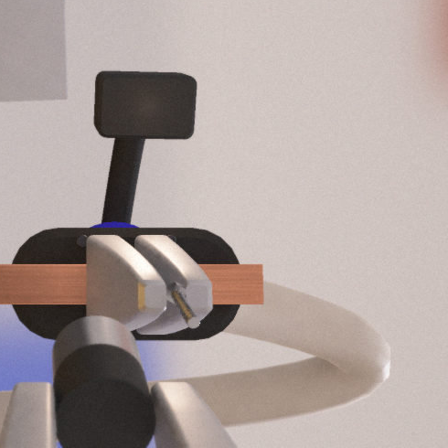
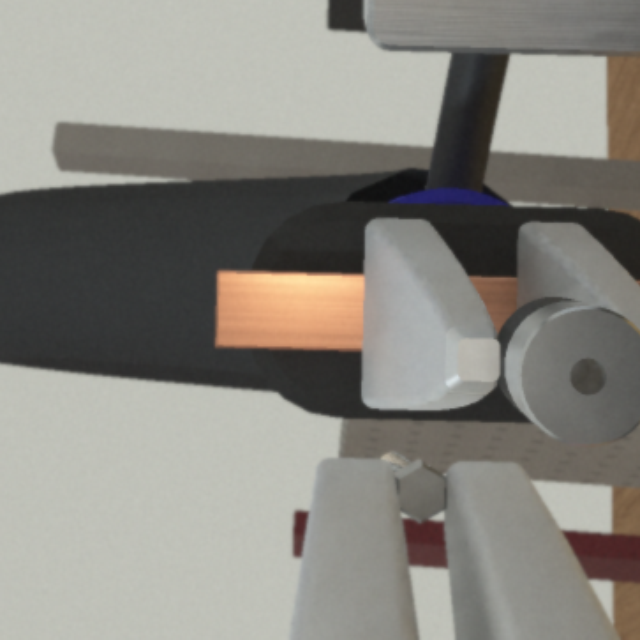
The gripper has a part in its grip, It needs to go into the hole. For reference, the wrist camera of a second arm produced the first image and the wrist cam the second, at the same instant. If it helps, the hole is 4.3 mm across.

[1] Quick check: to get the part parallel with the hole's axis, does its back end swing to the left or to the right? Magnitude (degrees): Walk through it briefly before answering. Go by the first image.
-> Leading end at (193, 323)
10 mm back along its center line: (182, 304)
If it were straight, that would be at (185, 305)
The difference has a component of 3.2 px to the left
At about 4.17 px/mm, that's 3.2 / 4.17 = 0.8 mm
Its back end leans asin(0.8 / 10) = 5° that way, so its leading end points to the right
Answer: 5 degrees right

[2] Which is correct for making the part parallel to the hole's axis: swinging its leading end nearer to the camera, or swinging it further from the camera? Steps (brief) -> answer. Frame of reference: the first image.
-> Leading end at (193, 323)
10 mm back along its center line: (182, 304)
If it were straight, that would be at (185, 305)
The difference has a component of 1.9 px nearer to the camera
At about 3.8 px/mm, that's 1.9 / 3.8 = 0.5 mm
Its back end leans asin(0.5 / 10) = 3° that way, so its leading end points further from the camera
Answer: nearer

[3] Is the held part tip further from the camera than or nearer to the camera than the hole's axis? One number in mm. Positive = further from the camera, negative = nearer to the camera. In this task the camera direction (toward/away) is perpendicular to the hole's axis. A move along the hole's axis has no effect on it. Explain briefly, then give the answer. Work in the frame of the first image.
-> Leading end at (193, 323), hole at (95, 354)
Gap along the axis ≈ 28.5 mm
Pushed straight in, it lands at (221, 386)
Its miss has a component of 64.1 px further from the camera
Scale that way ≈ 4.66 px/mm
Offset = 64.1 / 4.66 = 13.8 mm
Answer: 13.8

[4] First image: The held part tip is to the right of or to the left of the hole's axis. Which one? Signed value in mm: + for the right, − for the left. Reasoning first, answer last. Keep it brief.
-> Leading end at (193, 323), hole at (95, 354)
Gap along the axis ≈ 28.5 mm
Pushed straight in, it lands at (221, 386)
Its miss has a component of 112.0 px to the right
Scale that way ≈ 5.18 px/mm
Offset = 112.0 / 5.18 = 21.6 mm
Answer: 21.6

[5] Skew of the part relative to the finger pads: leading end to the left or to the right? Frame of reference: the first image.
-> right

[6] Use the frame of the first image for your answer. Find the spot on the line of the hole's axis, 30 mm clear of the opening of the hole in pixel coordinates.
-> (85, 293)

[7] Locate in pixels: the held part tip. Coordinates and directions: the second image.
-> (392, 466)

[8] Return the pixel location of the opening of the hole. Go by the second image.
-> (588, 376)

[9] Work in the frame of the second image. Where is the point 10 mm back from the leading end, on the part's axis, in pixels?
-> (408, 480)

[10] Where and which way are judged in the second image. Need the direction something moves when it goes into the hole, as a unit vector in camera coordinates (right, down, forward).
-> [0.00, 0.06, 1.00]

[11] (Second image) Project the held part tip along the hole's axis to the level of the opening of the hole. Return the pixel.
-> (378, 428)
